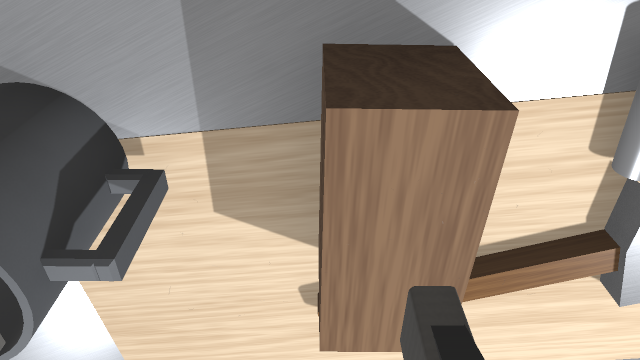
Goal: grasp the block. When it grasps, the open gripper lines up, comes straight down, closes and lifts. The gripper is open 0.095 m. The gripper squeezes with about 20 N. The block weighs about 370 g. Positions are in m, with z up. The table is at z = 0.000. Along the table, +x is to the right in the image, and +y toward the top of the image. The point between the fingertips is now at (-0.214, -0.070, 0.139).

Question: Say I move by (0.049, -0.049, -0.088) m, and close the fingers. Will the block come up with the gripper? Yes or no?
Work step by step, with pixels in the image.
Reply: Open fingertips: (260, 230) and (463, 230)
Their height above the table: 0.051 m
Way in: clear.
The fingers overlap it by 0.024 m from their tips.
Width at the pads: 0.063 m
Once gripped, the pads press on it head-on.
Weight: about 370 g
Center of mass: (386, 201), 0.007 m horizontally from the middle of where it's gripped
The pads can hold that.
Answer: Yes

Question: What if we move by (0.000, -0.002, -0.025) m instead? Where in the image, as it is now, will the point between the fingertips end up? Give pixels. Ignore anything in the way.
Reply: (220, 246)

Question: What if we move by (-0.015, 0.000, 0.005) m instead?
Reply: (125, 334)

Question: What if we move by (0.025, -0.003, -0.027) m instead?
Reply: (308, 247)

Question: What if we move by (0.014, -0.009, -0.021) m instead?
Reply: (271, 275)

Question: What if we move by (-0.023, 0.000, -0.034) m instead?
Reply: (148, 223)
